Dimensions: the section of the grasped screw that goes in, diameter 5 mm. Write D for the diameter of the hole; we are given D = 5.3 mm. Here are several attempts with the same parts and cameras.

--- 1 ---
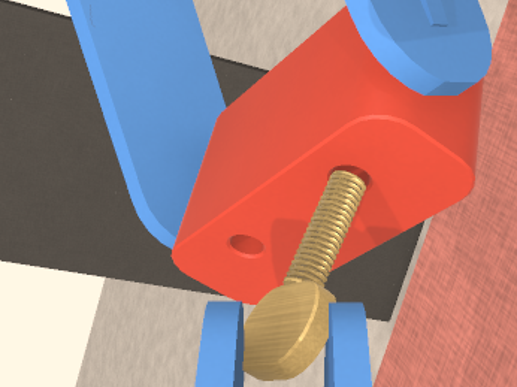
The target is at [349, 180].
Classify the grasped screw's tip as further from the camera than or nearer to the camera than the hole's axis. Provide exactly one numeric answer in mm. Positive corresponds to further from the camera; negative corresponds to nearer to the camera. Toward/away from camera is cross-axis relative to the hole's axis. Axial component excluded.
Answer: -1
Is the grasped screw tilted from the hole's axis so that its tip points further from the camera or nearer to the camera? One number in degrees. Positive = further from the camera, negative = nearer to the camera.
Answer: -11
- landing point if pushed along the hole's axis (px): [350, 174]
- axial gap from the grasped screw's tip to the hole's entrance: 1 mm

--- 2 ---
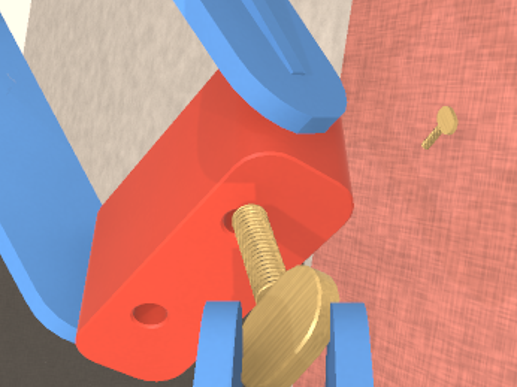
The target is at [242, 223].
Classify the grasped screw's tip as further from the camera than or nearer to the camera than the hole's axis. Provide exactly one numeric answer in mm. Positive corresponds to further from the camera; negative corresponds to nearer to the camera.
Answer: -4
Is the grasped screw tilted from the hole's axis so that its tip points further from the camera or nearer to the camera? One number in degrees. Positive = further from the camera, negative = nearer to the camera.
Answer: 5
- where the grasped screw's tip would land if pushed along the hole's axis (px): [248, 202]
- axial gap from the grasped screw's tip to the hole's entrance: 3 mm

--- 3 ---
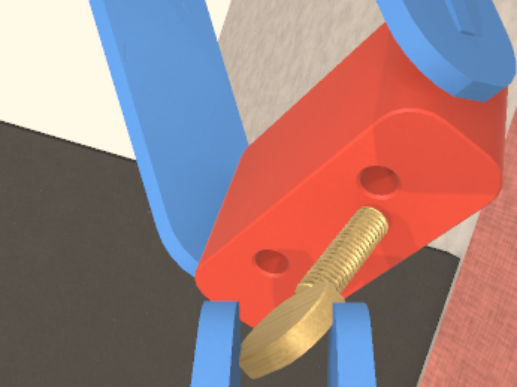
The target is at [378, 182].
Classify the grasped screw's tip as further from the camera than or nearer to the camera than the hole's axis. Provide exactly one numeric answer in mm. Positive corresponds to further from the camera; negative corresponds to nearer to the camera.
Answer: 4
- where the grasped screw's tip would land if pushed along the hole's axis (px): [375, 206]
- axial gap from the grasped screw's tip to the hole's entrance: 3 mm

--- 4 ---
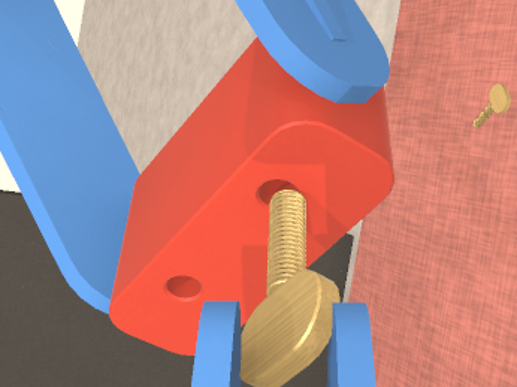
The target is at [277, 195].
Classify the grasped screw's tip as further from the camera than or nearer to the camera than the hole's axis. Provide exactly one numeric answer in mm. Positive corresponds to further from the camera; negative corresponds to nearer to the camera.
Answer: 0
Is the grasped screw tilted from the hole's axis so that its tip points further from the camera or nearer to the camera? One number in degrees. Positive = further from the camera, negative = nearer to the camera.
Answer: 0
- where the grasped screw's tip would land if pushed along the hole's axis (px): [288, 194]
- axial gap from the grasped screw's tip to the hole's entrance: 1 mm

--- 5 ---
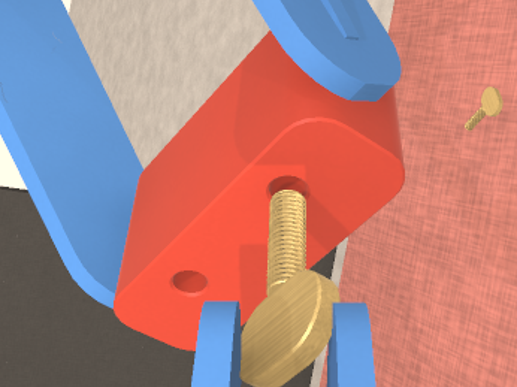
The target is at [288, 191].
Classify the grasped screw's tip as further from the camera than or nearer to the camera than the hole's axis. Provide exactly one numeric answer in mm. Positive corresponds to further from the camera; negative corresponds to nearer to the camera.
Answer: 0
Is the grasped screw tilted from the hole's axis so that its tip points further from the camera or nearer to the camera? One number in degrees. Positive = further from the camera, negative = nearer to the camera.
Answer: 0
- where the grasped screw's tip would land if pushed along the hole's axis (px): [288, 191]
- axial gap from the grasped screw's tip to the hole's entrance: 2 mm

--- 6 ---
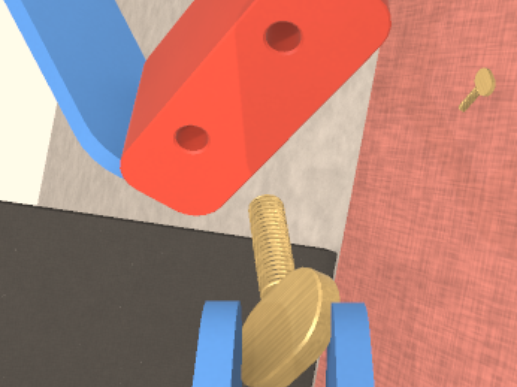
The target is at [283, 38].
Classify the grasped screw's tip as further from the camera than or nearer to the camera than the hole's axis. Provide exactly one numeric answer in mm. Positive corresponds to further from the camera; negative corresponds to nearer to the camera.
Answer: 12
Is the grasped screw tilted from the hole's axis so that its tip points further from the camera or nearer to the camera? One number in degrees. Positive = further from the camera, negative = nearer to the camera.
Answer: 1
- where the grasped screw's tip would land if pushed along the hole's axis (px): [270, 100]
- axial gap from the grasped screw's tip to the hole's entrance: 25 mm

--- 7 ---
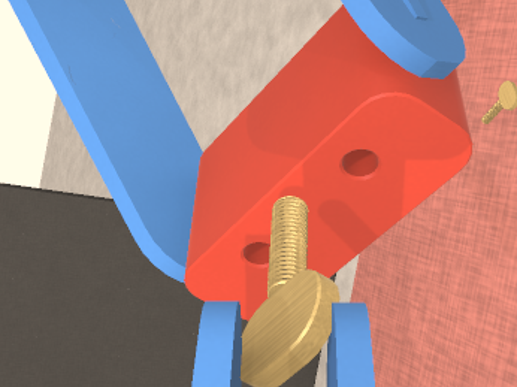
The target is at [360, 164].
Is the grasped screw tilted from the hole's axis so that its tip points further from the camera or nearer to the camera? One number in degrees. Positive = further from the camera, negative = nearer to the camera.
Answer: 3
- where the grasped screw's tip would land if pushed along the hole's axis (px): [291, 165]
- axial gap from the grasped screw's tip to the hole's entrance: 9 mm
